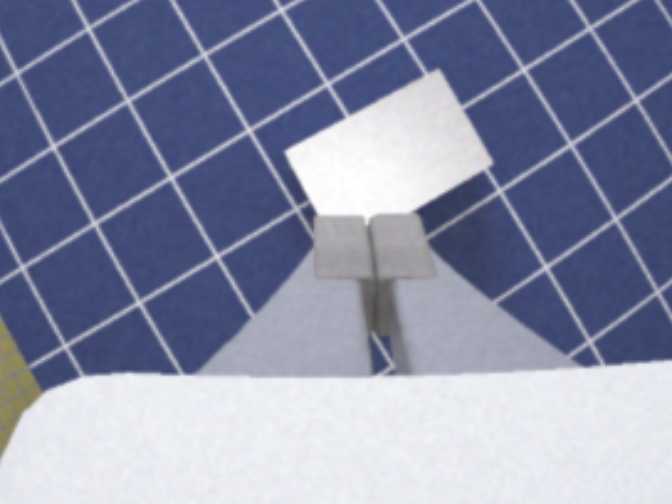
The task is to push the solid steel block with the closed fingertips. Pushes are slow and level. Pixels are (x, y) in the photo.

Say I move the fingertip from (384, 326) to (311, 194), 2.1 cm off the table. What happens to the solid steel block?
It slides, and turns clockwise by about 30° (seen from above).
